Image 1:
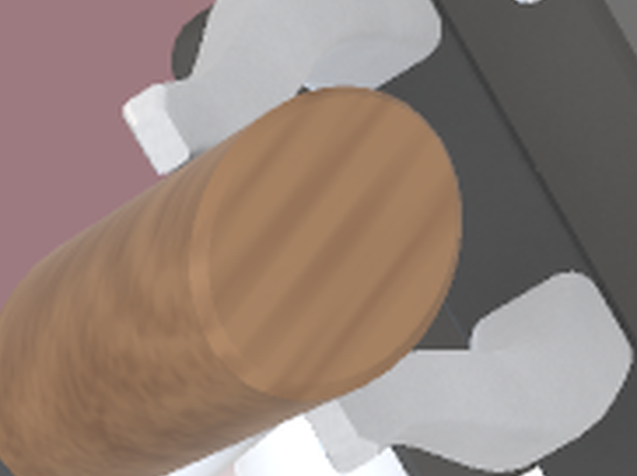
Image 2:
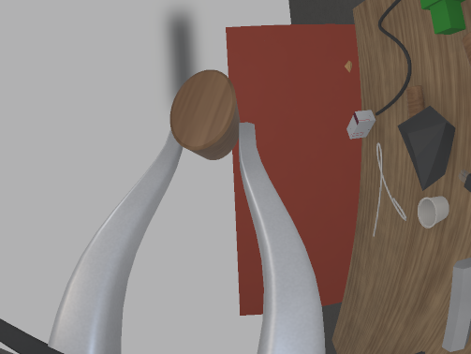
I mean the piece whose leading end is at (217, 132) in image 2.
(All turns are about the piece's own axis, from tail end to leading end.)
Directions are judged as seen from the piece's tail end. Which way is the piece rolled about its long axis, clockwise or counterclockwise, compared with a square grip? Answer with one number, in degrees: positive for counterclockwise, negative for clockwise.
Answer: -19
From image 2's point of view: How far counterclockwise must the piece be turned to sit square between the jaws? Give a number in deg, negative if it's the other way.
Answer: +19
